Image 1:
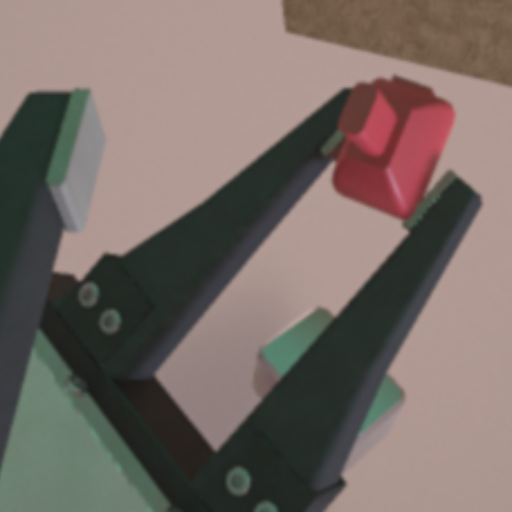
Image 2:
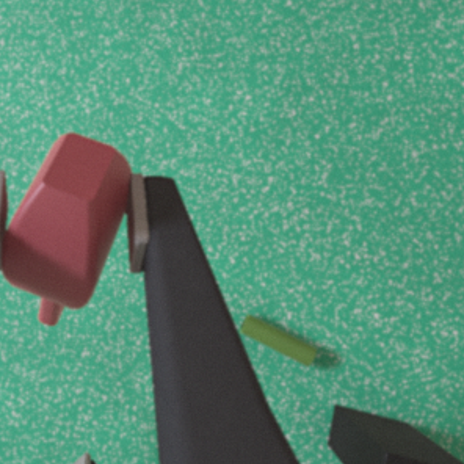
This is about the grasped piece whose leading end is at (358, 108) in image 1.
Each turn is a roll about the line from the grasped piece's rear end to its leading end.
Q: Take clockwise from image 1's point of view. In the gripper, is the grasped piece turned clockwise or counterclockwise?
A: counterclockwise
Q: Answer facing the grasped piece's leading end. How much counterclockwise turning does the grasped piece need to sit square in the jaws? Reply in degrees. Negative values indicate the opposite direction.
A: -20
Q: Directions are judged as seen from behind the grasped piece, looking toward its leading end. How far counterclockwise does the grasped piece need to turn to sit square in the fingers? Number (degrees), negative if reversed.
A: +20
